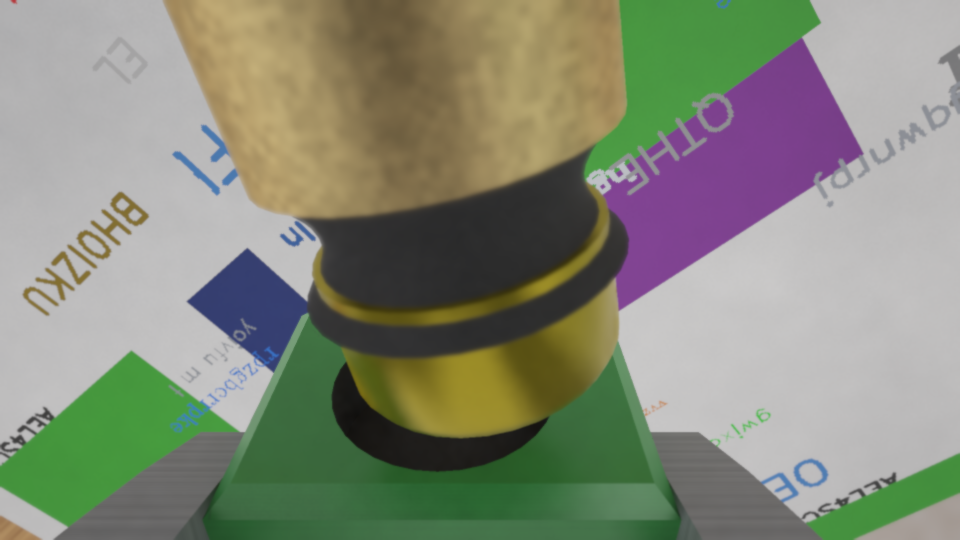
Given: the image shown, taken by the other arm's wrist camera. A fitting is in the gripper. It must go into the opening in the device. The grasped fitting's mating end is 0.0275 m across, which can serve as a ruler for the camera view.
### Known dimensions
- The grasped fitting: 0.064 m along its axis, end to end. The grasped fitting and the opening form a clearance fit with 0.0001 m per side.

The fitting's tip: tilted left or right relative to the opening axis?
right
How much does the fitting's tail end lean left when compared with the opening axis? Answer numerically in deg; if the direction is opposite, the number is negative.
11
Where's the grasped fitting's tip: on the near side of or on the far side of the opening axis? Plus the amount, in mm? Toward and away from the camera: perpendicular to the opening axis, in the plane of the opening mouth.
near side, 7 mm
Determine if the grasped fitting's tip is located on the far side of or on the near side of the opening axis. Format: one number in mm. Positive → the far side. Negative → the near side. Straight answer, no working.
-7
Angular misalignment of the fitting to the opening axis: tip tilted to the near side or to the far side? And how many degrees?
near side, 1°
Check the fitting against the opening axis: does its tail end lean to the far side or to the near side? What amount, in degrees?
far side, 1°
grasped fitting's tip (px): (485, 341)
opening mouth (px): (444, 381)
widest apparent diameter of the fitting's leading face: 254 px
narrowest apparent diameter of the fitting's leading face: 154 px
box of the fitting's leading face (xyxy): [364, 275, 613, 437]
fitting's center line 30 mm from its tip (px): (411, 41)
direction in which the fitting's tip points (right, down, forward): [0.20, 0.86, 0.48]
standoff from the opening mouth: 11 mm
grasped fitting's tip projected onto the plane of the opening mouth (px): (485, 422)
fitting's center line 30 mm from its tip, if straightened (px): (487, 32)
